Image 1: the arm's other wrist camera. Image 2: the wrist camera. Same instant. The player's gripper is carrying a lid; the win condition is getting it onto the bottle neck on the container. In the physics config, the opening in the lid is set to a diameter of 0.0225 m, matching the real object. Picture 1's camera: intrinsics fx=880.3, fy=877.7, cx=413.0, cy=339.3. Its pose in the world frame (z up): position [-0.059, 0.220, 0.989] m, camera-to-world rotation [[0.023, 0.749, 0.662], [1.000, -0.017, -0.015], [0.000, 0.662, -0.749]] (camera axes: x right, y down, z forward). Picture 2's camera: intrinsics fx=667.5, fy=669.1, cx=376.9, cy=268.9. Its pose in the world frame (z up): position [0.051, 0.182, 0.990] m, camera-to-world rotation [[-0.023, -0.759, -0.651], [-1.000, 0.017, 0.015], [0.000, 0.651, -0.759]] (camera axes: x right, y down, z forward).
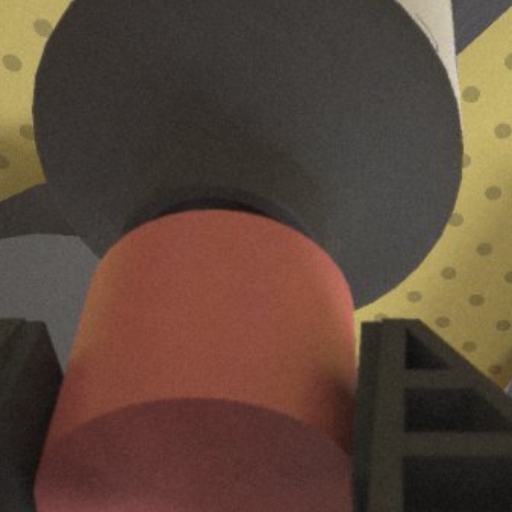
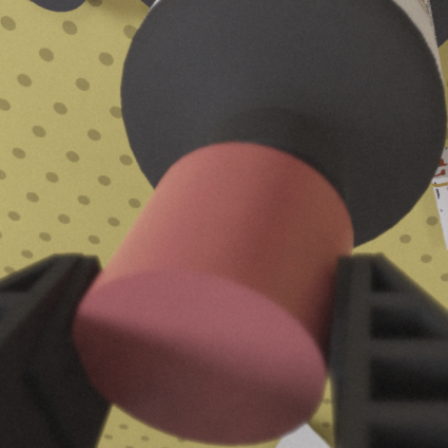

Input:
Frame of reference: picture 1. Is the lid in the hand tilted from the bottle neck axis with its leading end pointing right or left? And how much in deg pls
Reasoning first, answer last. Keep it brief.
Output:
Leading end at x=224, y=315
20 mm back along its center line: x=209, y=469
If it were straight, that would be at x=186, y=466
The difference has a component of 22.3 px right
At about 11.98 px/mm, that's 22.3 / 11.98 = 1.9 mm
Its back end leans asin(1.9 / 20) = 5° that way, so its leading end points left
So: left, 5°
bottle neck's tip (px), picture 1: x=222, y=269
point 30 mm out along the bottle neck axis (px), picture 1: x=163, y=491
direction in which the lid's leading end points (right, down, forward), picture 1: [-0.09, -0.68, 0.73]
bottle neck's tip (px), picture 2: x=269, y=209
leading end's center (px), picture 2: x=254, y=231
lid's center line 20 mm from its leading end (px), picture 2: x=211, y=340
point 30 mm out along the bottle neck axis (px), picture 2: x=234, y=375
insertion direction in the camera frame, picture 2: [0.00, -0.65, 0.76]
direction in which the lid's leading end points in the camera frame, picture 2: [0.09, -0.63, 0.77]
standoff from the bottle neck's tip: 6.5 mm
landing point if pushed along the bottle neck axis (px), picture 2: x=260, y=203
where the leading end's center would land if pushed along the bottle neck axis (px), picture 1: x=234, y=276
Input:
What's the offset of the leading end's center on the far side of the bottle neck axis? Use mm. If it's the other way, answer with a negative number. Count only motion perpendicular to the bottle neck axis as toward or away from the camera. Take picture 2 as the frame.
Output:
-0.7
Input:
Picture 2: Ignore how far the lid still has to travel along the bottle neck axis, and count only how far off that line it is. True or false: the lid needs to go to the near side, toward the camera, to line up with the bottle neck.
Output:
False
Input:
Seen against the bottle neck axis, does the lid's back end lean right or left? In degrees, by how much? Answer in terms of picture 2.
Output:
left, 5°
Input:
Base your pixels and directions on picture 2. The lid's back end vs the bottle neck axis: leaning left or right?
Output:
left
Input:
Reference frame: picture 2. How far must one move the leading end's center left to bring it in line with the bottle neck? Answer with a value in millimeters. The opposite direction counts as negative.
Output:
-1.3
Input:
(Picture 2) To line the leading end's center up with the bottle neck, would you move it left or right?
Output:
right
